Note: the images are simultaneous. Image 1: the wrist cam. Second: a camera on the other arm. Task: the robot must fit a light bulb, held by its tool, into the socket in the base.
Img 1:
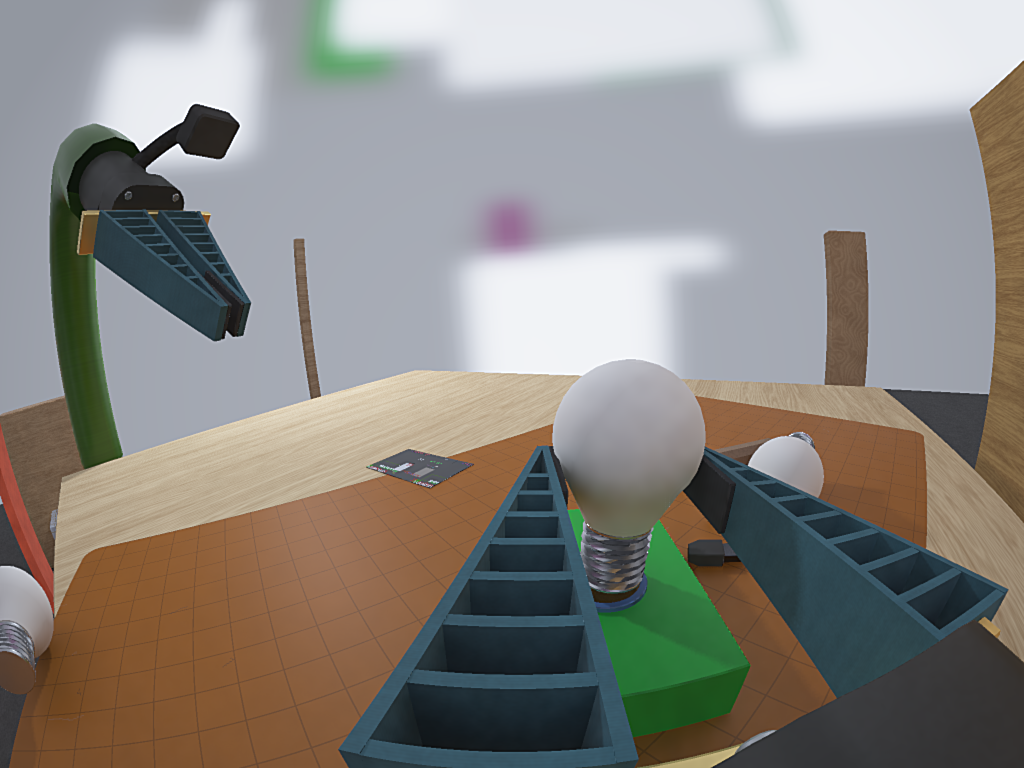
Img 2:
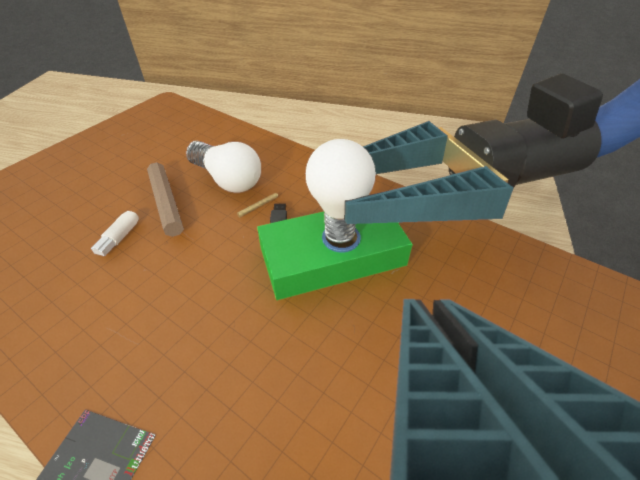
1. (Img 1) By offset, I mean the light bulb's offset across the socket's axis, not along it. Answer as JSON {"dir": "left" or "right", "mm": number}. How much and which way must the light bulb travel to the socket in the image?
{"dir": "left", "mm": 2}

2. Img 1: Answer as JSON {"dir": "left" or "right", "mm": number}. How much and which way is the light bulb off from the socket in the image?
{"dir": "right", "mm": 2}

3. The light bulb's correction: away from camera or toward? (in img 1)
Toward the camera.

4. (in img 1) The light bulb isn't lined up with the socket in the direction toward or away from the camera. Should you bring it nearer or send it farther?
Nearer

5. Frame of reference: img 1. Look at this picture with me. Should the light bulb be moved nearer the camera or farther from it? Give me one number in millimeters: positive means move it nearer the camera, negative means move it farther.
+1 mm

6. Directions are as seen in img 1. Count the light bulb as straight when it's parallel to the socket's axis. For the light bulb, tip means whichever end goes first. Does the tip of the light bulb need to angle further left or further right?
Further right

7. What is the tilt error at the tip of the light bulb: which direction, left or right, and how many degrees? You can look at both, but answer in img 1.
Left, 5°
